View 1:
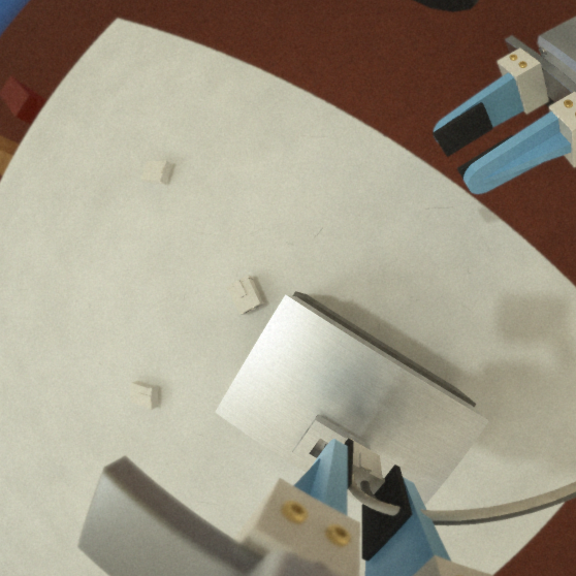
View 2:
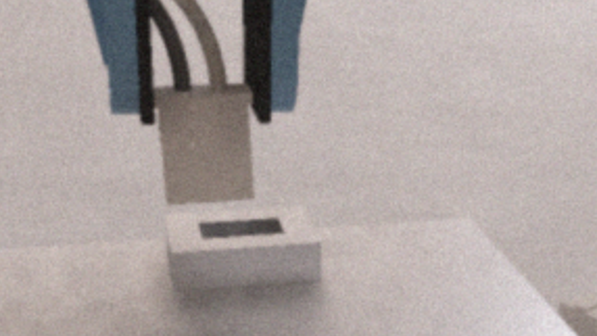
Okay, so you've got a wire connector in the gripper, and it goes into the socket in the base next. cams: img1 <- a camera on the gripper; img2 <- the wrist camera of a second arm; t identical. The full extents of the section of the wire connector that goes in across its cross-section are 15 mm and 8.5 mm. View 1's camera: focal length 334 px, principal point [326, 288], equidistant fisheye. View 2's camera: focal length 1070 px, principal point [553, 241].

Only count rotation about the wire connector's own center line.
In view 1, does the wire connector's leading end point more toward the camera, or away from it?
away
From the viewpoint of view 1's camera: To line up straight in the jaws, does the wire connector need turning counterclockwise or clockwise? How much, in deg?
1° counterclockwise
